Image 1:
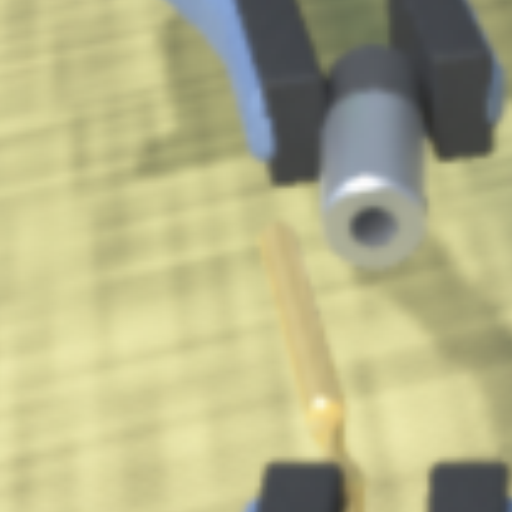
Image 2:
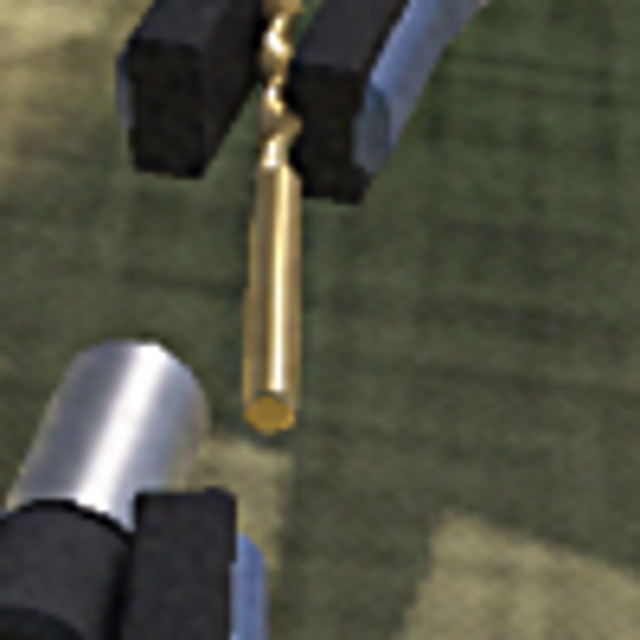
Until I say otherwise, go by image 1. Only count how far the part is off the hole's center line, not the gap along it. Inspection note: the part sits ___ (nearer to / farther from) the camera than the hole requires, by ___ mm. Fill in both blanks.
Farther from, 0.9 mm

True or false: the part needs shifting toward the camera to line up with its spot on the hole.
True

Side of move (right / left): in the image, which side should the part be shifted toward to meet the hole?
Right

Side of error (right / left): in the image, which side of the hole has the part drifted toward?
Left

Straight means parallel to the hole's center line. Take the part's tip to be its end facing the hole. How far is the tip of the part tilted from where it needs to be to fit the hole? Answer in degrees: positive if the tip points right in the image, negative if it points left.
-11°

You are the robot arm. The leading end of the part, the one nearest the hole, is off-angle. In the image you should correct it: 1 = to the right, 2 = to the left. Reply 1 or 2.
1
